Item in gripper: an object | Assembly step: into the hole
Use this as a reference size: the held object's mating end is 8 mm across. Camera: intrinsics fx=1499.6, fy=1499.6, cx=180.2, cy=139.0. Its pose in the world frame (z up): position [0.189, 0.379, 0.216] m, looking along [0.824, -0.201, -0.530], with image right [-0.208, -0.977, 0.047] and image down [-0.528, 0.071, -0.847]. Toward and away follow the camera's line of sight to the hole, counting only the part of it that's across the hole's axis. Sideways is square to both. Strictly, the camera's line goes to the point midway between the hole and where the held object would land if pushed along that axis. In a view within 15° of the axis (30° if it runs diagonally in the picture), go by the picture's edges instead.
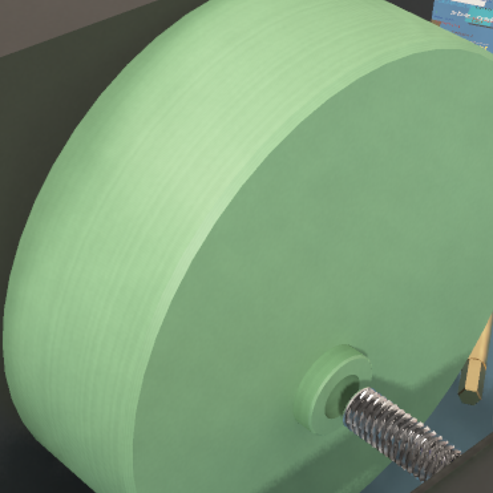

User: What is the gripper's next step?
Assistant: It's lined up and straight, so guide it straight in.

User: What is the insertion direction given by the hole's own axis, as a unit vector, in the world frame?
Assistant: [0.86, 0.50, 0.00]

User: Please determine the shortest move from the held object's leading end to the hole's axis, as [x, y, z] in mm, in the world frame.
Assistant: [0.0, 0.1, -0.1]
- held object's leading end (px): (357,406)
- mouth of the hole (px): (342,396)
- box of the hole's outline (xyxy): [324, 374, 359, 418]
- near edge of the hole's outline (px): (332,389)
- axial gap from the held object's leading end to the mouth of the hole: 3.2 mm
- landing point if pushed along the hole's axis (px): (342,395)
